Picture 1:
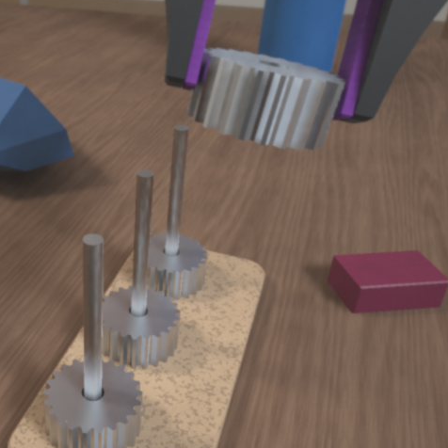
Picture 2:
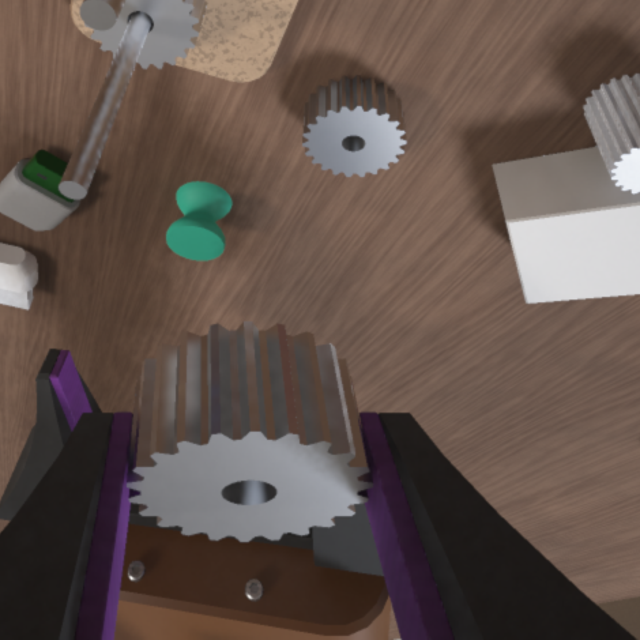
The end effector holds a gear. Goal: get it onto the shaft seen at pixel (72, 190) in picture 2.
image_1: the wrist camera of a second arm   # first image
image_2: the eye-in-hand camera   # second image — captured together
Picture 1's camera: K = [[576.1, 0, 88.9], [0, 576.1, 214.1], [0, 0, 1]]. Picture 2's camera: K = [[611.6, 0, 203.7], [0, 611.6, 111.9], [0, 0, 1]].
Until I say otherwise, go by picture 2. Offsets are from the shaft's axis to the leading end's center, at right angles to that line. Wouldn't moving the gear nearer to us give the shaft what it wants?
No
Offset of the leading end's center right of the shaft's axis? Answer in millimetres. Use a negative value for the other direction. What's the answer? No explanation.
33
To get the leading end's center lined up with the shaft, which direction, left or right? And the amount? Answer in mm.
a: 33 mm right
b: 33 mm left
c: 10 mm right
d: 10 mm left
b
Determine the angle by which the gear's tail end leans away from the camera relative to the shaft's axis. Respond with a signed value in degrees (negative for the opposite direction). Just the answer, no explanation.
-9
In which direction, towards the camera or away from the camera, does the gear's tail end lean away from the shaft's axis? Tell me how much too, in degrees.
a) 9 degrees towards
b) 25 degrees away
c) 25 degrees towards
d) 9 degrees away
a
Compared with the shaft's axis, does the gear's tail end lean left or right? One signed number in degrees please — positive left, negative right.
-7
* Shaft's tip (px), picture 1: (93, 239)
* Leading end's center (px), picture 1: (253, 126)
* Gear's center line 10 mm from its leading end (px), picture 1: (267, 80)
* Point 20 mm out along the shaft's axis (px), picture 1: (93, 165)
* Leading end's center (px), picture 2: (243, 386)
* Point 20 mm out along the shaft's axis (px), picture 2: (32, 288)
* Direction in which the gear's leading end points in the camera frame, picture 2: [0.00, -0.59, 0.81]
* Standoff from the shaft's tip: 31 mm
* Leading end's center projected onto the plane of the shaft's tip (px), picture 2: (263, 207)
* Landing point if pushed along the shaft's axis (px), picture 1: (235, 247)
